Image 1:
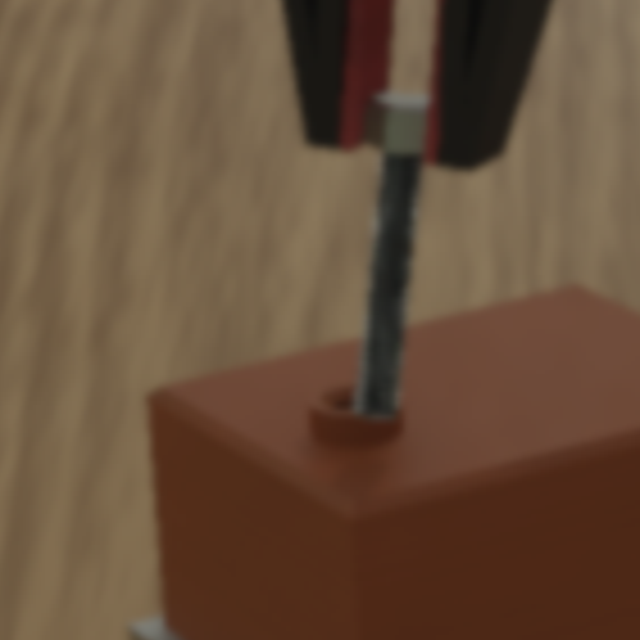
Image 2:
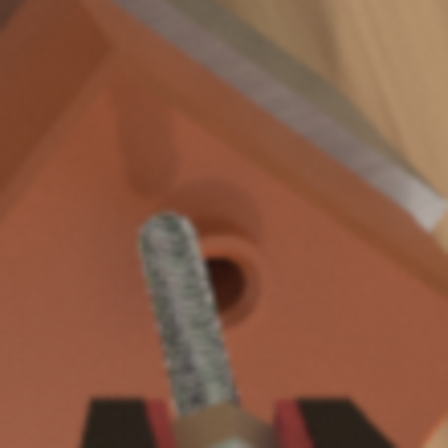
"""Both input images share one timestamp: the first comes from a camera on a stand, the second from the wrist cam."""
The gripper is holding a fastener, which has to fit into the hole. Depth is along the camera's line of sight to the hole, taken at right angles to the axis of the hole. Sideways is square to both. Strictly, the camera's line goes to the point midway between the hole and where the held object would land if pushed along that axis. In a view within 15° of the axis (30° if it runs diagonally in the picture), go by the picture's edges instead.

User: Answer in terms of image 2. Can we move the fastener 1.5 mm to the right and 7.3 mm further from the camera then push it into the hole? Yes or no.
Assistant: No. Swing the fastener's rear end 9 degrees to the right and 5 degrees nearer to the camera, pivoting on its tip. Then make that move, and push it straight in.
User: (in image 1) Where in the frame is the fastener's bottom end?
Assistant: (375, 414)
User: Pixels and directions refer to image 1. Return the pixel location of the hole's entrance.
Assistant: (354, 397)
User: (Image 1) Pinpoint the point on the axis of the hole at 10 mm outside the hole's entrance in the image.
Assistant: (350, 311)
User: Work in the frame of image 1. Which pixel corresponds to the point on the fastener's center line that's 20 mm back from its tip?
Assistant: (394, 233)
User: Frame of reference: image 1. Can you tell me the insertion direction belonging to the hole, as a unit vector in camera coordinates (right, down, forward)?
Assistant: [0.10, 0.90, 0.42]
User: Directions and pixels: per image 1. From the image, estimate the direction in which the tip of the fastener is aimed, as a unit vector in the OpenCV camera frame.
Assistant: [-0.06, 0.94, 0.34]
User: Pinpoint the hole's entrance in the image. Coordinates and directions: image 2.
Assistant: (218, 290)
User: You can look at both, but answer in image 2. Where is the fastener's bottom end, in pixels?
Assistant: (165, 235)
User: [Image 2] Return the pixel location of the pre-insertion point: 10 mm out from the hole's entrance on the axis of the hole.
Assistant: (248, 340)
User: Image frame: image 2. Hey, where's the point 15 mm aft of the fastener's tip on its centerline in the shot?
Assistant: (190, 336)
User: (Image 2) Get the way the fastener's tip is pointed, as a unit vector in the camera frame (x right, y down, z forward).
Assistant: [0.00, -0.37, 0.93]
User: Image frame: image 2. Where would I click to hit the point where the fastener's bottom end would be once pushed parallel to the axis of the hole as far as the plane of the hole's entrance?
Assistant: (164, 233)
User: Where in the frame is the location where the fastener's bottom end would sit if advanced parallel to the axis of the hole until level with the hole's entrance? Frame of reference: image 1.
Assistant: (375, 419)
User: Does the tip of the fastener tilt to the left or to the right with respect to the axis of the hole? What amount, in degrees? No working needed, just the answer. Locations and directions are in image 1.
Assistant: 9 degrees left
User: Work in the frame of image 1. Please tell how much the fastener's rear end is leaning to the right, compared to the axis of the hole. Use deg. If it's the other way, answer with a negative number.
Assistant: 9
